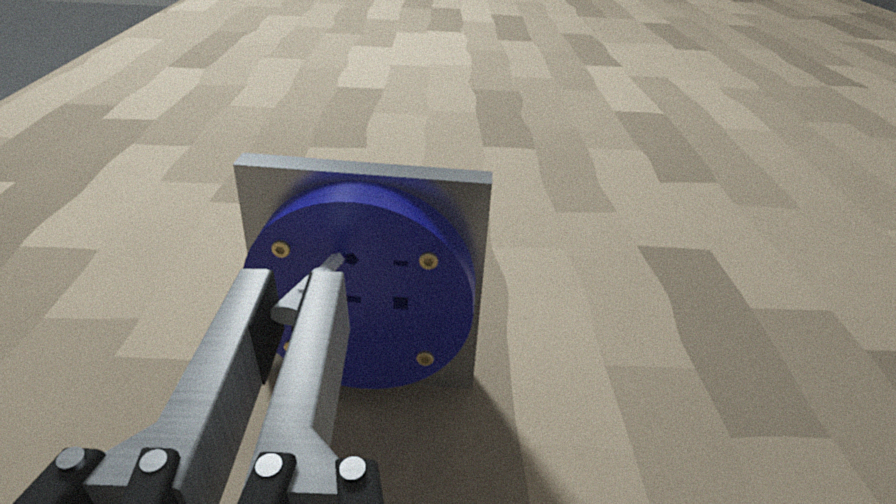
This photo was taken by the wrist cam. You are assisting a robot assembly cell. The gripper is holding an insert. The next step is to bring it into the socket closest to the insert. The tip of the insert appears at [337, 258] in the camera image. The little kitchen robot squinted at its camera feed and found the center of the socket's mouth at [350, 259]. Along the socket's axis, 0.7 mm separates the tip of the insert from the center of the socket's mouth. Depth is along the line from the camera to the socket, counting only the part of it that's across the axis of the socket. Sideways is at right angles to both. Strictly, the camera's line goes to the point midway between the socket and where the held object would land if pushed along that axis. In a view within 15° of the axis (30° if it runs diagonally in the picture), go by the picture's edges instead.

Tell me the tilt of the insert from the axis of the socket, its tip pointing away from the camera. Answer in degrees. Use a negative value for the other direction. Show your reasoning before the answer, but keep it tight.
Tip at [337, 258]
30 mm back along its center line: [299, 300]
If it were straight, that would be at [313, 318]
The difference has a component of 10.7 px nearer to the camera
At about 2.79 px/mm, that's 10.7 / 2.79 = 3.8 mm
Its tail end leans asin(3.8 / 30) = 7° that way, so its tip points further from the camera
Final answer: 7

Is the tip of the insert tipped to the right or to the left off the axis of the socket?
Right

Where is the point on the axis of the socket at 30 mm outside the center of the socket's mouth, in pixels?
[328, 319]

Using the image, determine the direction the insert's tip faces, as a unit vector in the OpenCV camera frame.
[0.18, -0.37, 0.91]

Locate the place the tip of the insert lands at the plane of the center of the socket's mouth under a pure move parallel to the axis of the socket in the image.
[338, 257]
